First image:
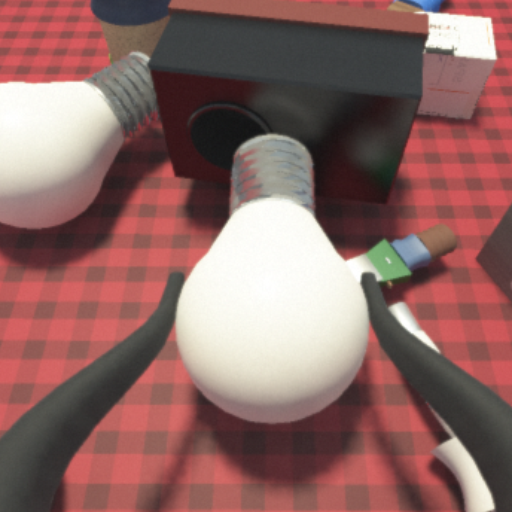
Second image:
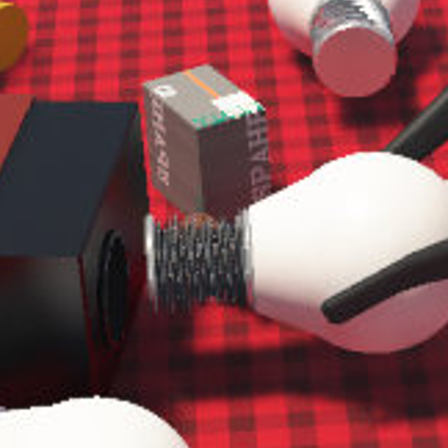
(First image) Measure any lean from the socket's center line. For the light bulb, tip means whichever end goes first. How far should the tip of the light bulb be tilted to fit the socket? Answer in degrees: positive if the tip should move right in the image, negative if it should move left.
+10°
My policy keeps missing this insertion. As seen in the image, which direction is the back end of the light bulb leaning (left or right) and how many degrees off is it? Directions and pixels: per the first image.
Right, 10 degrees
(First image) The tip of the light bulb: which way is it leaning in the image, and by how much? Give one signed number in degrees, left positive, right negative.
10°
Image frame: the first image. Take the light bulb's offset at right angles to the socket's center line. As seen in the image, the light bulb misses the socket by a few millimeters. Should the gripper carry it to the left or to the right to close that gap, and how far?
To the left, 14.8 mm
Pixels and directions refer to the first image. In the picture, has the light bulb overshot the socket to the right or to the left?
It has overshot to the right.
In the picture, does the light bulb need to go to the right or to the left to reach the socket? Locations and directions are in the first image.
It needs to go to the left.
